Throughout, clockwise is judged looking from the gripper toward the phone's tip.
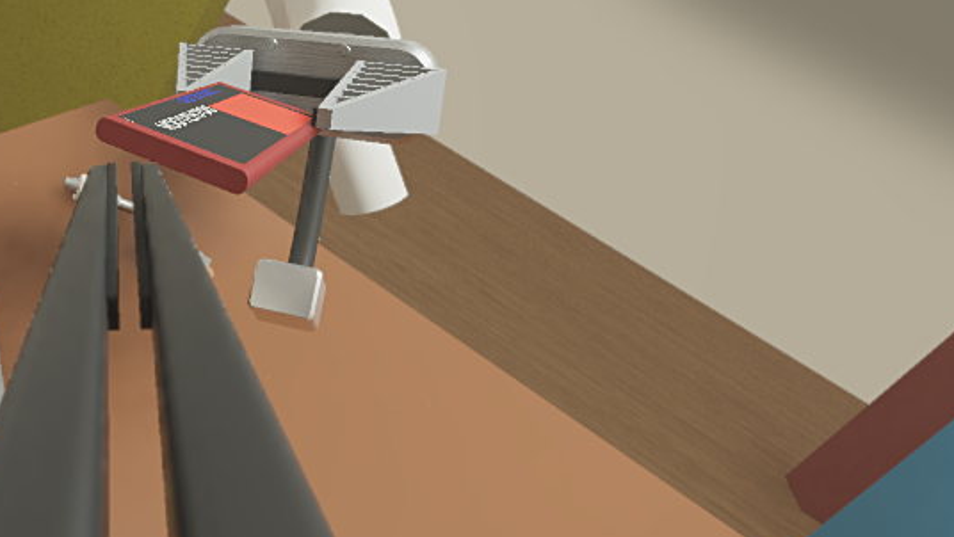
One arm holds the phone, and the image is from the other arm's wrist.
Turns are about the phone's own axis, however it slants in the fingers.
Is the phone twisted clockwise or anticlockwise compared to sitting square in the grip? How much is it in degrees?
Anticlockwise, 12°
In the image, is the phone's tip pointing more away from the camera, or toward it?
Toward
